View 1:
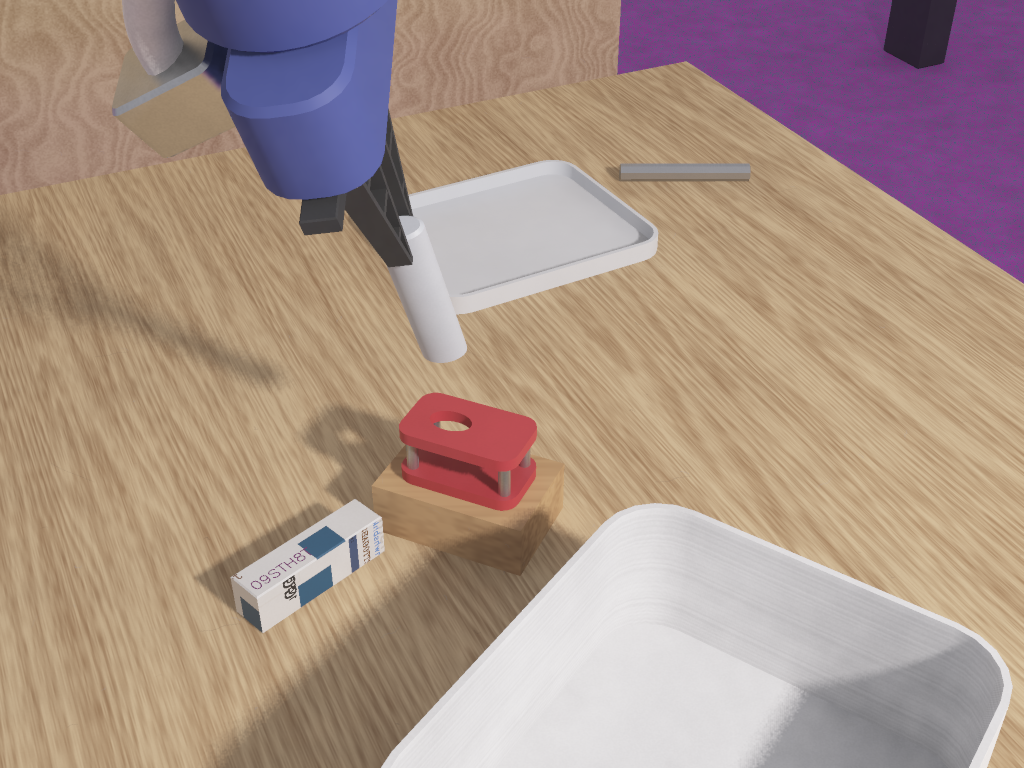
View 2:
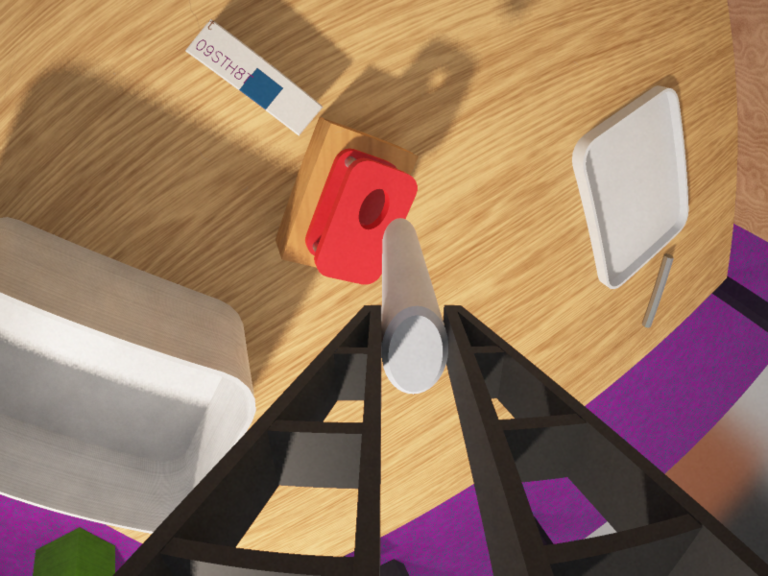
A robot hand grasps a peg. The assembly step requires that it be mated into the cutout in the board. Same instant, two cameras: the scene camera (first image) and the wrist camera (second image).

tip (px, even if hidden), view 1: (445, 351)
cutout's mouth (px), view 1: (450, 420)
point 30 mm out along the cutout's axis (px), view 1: (448, 361)
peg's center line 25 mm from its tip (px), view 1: (431, 314)
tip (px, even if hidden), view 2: (400, 243)
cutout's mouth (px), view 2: (374, 209)
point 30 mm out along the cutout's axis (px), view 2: (401, 237)
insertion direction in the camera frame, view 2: [-0.34, -0.48, 0.81]
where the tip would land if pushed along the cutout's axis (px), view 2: (366, 208)
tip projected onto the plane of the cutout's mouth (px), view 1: (448, 425)
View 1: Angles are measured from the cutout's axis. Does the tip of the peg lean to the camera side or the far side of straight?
It leans to the far side, by 19°.
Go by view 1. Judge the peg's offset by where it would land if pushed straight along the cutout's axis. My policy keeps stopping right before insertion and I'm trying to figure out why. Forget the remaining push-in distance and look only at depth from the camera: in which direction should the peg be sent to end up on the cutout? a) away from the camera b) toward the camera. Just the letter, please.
a
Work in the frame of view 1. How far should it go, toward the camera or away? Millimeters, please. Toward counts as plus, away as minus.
-3 mm
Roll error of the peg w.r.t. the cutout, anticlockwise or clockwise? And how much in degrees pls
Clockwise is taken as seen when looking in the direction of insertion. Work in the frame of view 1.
22° anticlockwise
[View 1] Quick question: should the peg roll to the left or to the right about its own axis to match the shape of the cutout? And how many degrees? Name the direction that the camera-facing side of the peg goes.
22° left
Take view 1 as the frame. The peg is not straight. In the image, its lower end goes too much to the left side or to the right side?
right
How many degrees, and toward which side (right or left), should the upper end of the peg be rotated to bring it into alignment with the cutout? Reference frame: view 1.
11° to the right
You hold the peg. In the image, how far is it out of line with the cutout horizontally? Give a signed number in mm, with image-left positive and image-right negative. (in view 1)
+1 mm
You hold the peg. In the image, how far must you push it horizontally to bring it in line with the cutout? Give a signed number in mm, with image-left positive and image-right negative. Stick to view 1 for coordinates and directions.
-1 mm
